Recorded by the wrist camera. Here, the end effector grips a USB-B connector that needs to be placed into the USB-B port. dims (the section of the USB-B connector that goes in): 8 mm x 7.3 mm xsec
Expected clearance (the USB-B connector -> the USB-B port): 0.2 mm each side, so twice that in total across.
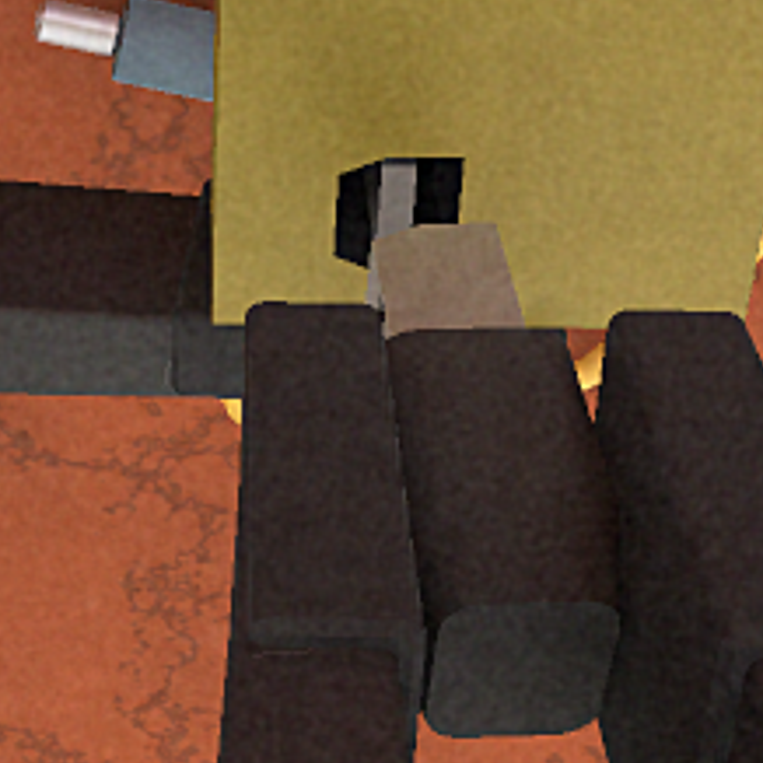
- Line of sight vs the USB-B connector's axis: 40°
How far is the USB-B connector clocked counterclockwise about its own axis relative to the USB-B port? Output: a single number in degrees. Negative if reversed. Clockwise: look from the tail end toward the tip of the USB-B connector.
0
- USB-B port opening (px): (397, 216)
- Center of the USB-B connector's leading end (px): (427, 273)
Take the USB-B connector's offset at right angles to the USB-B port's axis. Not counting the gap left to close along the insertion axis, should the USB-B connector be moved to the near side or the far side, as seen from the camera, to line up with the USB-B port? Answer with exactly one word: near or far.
near
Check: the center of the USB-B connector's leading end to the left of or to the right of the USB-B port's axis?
Right
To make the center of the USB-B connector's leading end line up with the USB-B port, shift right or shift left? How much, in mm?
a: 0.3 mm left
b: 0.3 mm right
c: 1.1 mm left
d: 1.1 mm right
c
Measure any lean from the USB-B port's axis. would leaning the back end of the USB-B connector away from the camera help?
no
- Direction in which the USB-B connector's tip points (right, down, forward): [-0.06, -0.63, 0.77]
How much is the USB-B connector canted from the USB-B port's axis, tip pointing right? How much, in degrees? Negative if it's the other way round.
-1
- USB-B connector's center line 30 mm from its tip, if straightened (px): (495, 607)
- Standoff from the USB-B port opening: 6.1 mm
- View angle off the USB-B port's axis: 30°
